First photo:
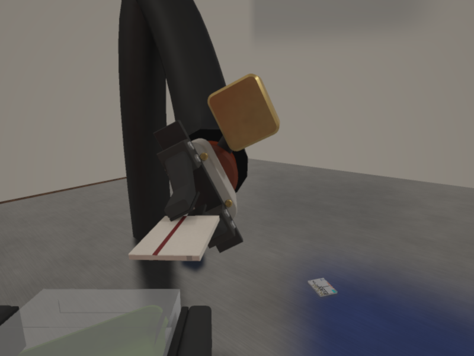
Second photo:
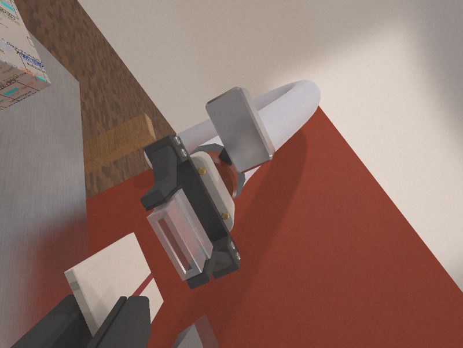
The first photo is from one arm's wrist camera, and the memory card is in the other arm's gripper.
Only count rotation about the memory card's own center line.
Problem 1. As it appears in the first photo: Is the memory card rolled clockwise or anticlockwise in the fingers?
Clockwise
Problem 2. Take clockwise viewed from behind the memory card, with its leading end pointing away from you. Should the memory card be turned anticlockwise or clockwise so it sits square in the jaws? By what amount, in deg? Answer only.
Clockwise, 23°
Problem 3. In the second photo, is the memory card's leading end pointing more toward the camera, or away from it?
Away
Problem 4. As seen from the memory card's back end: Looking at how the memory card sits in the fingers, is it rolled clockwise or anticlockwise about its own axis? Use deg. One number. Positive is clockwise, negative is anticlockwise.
-23
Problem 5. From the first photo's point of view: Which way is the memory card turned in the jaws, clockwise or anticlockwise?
Clockwise
